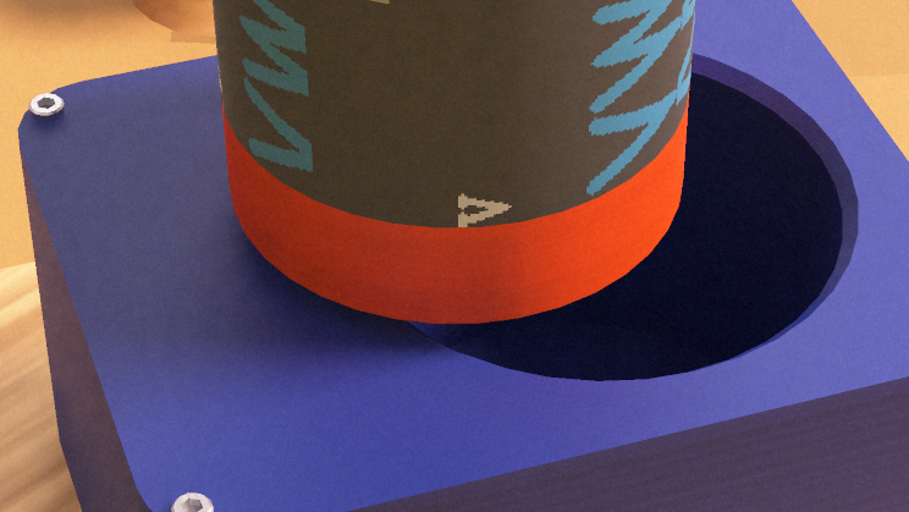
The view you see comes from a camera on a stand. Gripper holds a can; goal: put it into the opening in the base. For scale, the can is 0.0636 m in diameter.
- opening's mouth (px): [593, 196]
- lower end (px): [456, 180]
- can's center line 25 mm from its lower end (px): [454, 37]
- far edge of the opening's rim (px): [594, 45]
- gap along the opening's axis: 2.7 mm
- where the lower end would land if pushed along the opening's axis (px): [455, 195]
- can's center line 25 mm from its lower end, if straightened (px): [457, 37]
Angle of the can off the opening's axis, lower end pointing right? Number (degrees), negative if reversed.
1
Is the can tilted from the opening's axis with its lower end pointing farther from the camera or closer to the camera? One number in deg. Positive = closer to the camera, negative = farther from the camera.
0
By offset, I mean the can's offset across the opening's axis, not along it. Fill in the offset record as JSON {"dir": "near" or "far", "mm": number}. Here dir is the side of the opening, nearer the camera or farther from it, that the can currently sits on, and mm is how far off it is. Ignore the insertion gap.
{"dir": "near", "mm": 0.9}
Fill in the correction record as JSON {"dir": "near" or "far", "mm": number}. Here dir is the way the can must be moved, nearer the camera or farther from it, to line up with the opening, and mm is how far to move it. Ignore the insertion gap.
{"dir": "far", "mm": 0.9}
